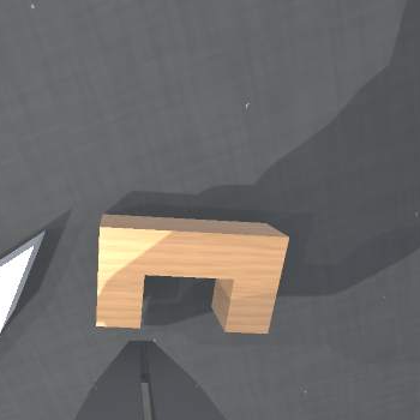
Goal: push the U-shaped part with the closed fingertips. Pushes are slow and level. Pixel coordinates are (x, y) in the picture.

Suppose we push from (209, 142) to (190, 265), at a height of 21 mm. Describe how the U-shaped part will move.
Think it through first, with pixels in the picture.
In the picture, it goes mostly down.
The center of mass is at (184, 265). Projected to the push's height, it's at (187, 271).
The push's line passes through the center of mass.
Pushing down, through the center of mass, slides it with almost no turn.
Answer: It slides along with almost no turn.
